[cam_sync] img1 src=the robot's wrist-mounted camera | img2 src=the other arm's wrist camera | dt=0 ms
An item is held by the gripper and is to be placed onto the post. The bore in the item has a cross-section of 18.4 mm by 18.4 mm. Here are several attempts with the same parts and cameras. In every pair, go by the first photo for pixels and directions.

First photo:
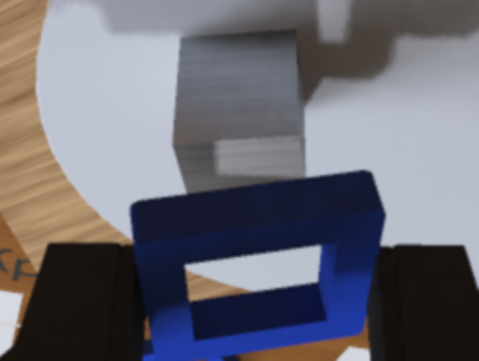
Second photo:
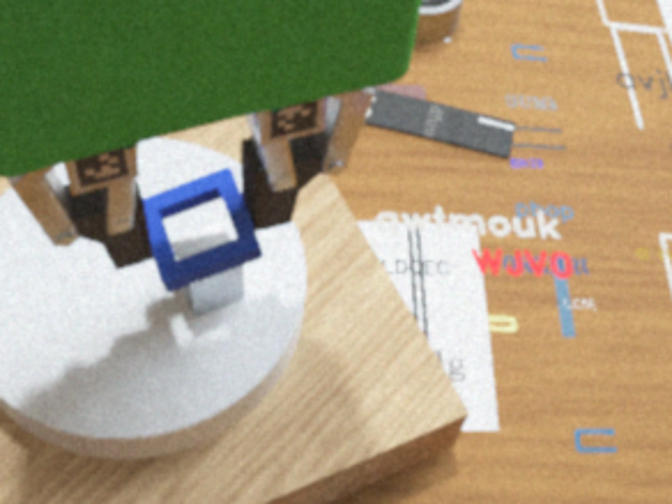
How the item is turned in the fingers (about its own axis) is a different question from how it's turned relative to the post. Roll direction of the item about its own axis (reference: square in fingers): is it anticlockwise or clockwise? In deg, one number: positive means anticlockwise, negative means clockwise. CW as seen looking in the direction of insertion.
0
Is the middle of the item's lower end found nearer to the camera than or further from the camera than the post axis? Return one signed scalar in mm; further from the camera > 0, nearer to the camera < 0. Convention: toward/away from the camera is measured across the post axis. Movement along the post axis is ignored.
-3
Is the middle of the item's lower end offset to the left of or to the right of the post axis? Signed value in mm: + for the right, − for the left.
1
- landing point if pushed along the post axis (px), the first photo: (253, 167)
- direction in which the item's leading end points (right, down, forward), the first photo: [-0.19, -0.80, 0.56]
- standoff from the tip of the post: 14 mm

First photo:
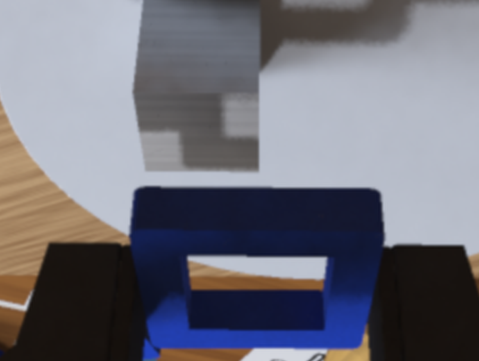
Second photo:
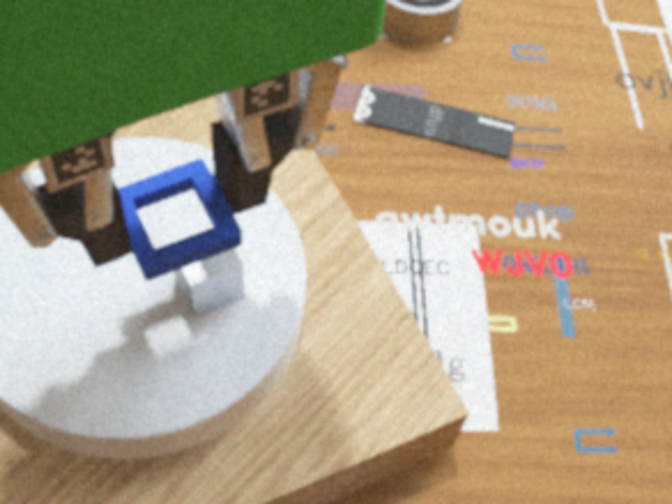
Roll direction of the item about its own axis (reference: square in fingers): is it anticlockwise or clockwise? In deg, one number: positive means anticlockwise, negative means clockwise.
0
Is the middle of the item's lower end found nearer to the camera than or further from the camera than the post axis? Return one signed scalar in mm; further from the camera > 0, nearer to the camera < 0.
-1
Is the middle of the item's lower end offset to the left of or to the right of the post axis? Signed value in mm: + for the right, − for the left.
8
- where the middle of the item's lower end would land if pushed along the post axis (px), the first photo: (258, 134)
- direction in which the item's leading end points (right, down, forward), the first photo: [-0.01, -0.83, 0.55]
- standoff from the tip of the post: 21 mm

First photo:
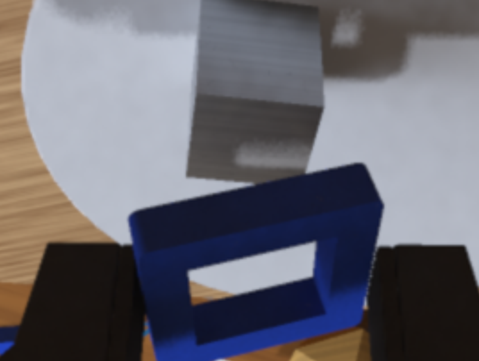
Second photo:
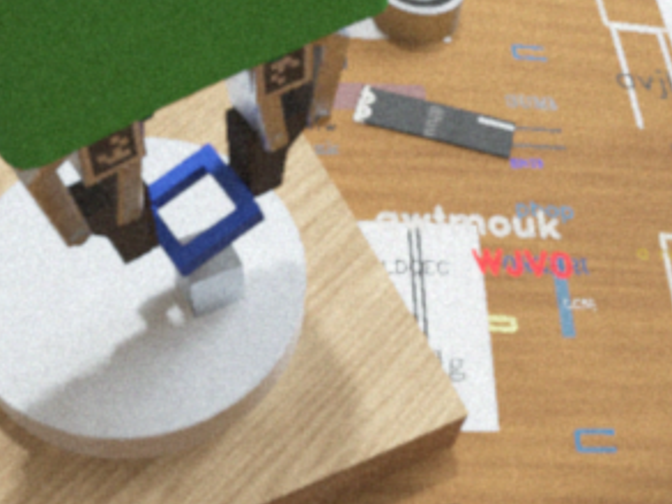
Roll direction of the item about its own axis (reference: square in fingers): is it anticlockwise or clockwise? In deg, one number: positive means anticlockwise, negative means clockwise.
0
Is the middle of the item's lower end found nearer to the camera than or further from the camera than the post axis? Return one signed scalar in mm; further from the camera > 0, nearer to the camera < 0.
3
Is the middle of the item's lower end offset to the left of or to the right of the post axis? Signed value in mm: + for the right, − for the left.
0
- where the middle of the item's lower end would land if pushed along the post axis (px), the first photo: (250, 156)
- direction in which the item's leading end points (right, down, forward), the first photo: [-0.28, -0.79, 0.54]
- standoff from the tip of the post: 17 mm

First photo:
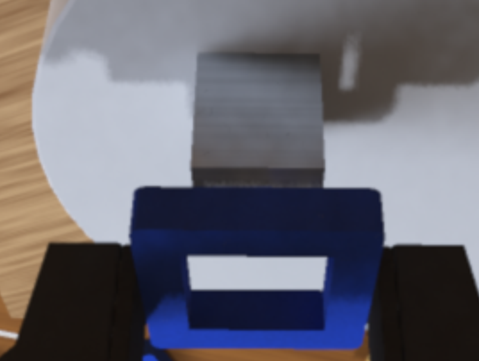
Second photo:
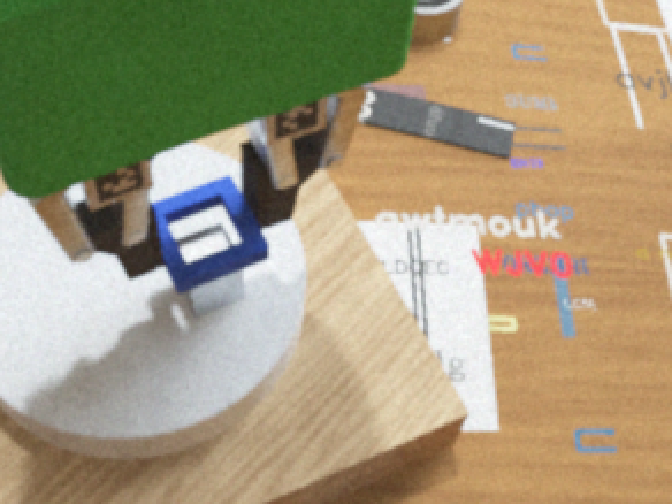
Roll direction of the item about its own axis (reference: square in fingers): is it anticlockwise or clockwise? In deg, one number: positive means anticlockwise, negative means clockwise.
0
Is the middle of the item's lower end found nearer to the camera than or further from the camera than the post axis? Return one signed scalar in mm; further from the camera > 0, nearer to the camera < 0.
0
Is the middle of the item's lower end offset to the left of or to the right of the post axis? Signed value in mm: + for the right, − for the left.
0
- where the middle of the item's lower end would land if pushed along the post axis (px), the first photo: (257, 207)
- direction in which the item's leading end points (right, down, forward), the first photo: [-0.01, -0.83, 0.55]
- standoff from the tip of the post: 8 mm
